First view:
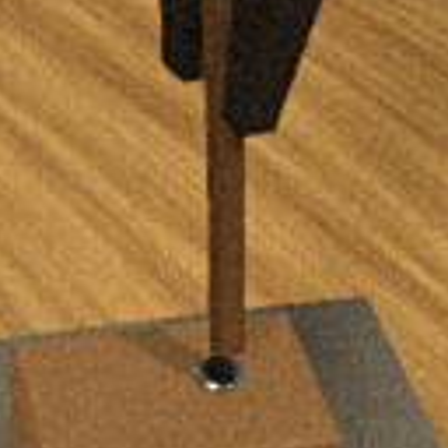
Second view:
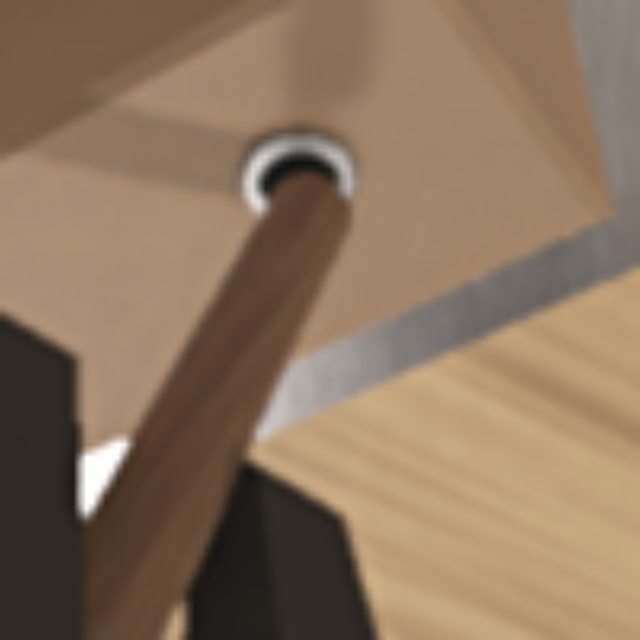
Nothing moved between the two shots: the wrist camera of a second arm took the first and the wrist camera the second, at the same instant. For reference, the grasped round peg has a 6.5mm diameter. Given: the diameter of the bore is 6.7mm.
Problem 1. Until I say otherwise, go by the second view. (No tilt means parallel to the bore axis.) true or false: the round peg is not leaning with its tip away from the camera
false
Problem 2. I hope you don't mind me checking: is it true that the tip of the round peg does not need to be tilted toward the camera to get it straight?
No
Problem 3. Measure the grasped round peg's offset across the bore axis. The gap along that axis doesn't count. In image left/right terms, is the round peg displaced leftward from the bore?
No
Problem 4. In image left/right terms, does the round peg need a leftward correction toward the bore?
Yes
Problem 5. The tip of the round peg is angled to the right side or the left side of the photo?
It is angled to the right side.
